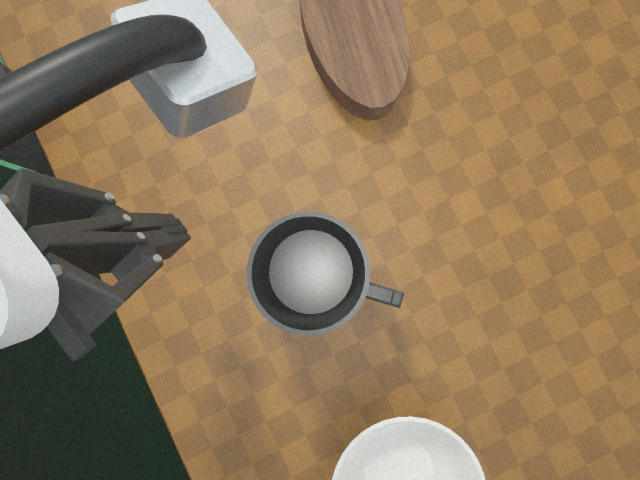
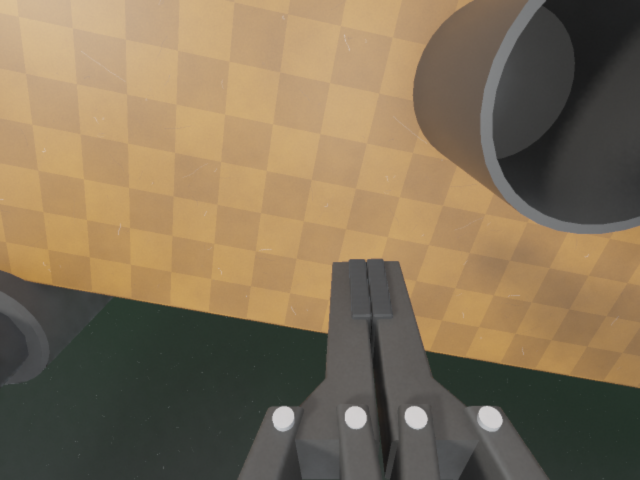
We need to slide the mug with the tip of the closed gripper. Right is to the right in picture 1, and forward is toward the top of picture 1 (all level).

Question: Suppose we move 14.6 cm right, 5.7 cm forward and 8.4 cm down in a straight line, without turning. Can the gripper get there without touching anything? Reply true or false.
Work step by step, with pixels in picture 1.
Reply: Path of the gripper's tip: (170, 236) to (371, 180)
Height above the table: 11.0 cm to 2.5 cm
After 7.6 cm, a finger hits the mug at (260, 235).
Answer: false
